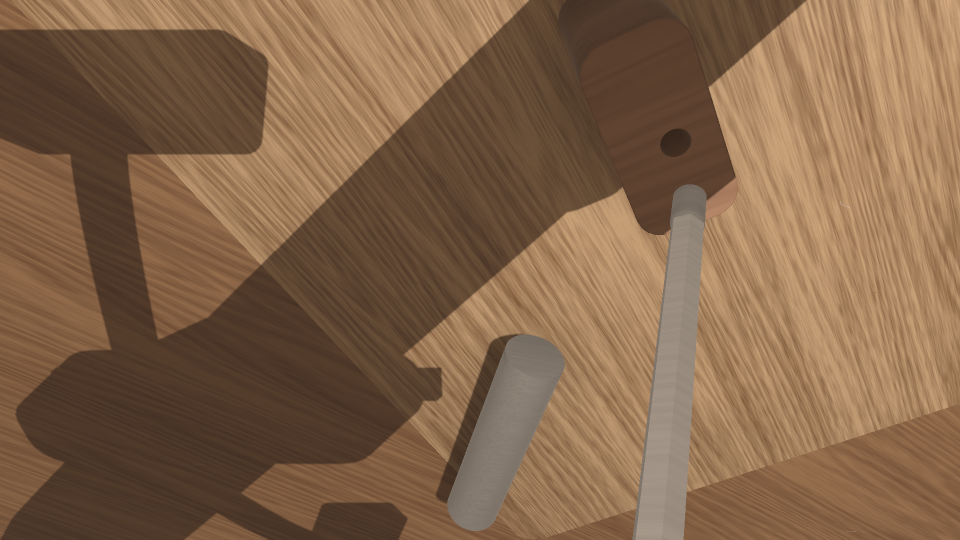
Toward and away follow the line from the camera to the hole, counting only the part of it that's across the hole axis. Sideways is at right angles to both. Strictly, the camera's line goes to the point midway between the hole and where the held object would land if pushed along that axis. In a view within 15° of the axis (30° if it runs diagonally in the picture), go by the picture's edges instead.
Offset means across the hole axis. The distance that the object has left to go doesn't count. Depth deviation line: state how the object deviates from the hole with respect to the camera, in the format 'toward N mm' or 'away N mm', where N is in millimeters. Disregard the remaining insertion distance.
away 2.4 mm
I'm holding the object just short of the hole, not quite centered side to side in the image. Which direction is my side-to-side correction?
Rightward.
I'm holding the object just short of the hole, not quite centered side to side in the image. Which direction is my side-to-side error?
Leftward.
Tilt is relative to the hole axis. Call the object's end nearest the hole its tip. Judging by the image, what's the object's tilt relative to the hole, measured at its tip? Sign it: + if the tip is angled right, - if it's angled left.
17°
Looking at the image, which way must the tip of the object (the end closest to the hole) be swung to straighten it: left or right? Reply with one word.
left
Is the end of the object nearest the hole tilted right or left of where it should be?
right
